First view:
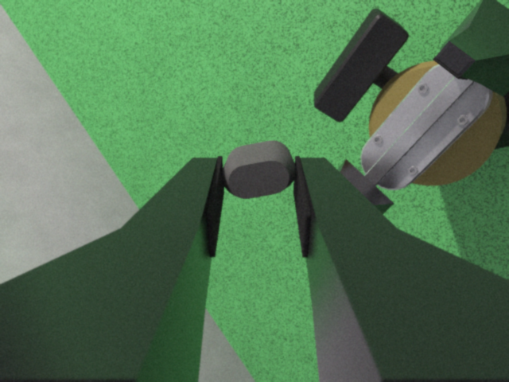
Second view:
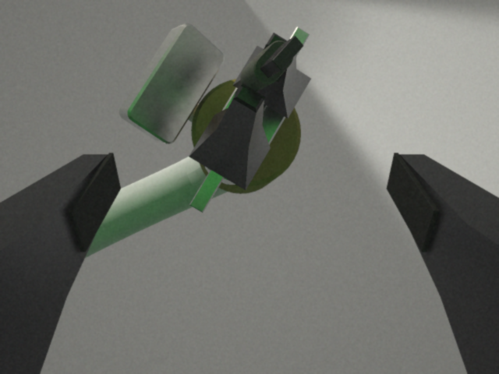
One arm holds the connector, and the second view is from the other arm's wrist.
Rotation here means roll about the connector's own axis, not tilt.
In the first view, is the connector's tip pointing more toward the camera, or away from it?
Away
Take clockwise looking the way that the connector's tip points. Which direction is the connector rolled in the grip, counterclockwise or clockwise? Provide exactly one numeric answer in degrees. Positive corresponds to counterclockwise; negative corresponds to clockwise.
+11
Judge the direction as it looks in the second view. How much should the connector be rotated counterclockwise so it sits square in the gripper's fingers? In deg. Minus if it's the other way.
+11
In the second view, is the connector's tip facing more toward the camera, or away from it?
Toward
